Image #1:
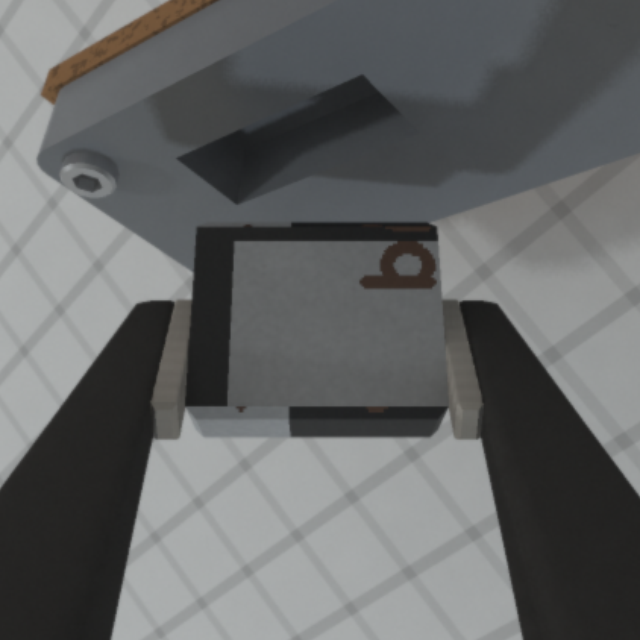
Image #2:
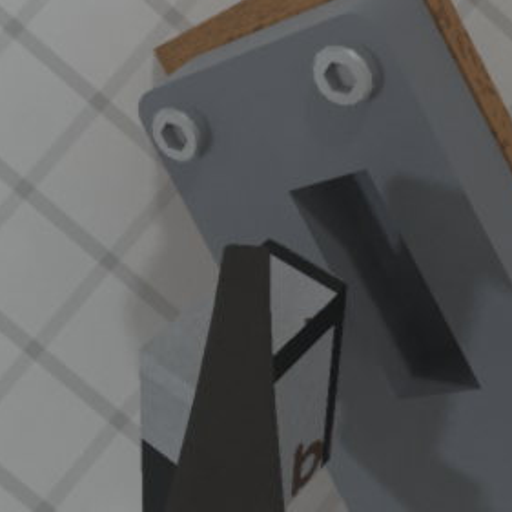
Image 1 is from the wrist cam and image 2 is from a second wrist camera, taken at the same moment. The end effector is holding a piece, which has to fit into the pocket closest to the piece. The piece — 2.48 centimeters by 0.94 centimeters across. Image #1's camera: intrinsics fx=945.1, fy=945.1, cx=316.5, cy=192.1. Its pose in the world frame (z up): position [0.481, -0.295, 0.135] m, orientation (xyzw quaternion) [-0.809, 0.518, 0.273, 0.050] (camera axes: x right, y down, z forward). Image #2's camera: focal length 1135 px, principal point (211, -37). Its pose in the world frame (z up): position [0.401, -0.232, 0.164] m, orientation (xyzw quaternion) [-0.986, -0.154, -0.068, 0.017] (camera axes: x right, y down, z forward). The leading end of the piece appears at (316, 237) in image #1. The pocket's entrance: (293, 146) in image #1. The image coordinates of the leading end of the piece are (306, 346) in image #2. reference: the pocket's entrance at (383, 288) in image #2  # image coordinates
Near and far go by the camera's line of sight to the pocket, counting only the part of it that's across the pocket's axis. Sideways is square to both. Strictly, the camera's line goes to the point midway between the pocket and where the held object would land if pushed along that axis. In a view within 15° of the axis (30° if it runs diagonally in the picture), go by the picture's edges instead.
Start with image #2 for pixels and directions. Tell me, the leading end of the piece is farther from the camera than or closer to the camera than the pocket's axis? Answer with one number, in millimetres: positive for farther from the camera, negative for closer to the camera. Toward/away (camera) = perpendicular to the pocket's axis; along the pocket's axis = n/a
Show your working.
Image #2: leading end at (306, 346), pocket at (383, 288)
Image #1: leading end at (316, 237), pocket at (293, 146)
Let g be the gap along the axis, d the offset away from image #2's camera, and s the offset to the right in image #2
s ≈ -2.6 mm
In image #2 it looks 9.5 mm out along the axis: 0.68 g + 0.74 d + 0.01 s = 9.5
In image #1 it looks 3.8 mm across the axis (right is positive): 0.96 d + 0.27 s = 3.8
Solving: g = 8.9 mm, d = 4.7 mm
Final answer: 4.7
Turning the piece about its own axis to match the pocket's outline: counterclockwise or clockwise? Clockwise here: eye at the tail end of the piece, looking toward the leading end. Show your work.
Across its leading end, its midline runs from (277, 327) to (335, 364)
Matched to the pocket, that would run from (282, 347) to (331, 344)
So it's rolled about 38° clockwise
Final answer: counterclockwise
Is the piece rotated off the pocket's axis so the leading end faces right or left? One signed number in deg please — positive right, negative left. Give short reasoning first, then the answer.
Leading end at (306, 346)
20 mm back along its center line: (175, 475)
If it were straight, that would be at (202, 479)
The difference has a component of 24.0 px left
At about 11.58 px/mm, that's 24.0 / 11.58 = 2.1 mm
Its tail end leans asin(2.1 / 20) = 6° that way, so its leading end points right
Final answer: 6
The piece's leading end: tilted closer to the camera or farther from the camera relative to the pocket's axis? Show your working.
If it were straight, the piece would be seen about 47° from end-on
It's seen about 55° from end-on
Its tail end leans 55 - 47 = 8° farther from the camera, so its leading end points closer to the camera
Final answer: closer
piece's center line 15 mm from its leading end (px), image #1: (316, 372)
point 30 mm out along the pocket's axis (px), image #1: (259, 401)
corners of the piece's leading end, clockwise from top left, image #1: (207, 222), (426, 222), (419, 251), (214, 251)
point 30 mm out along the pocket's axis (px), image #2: (239, 482)
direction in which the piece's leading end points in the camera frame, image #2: [0.65, -0.36, 0.67]
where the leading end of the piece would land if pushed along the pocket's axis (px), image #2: (343, 297)
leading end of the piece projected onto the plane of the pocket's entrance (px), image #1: (323, 171)
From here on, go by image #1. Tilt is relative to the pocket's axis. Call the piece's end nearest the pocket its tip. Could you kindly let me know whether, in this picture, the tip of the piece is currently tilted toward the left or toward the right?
The tip is tilted toward the left.
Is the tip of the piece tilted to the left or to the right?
The tip is tilted to the left.
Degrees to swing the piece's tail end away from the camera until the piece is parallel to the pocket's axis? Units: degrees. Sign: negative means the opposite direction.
-8
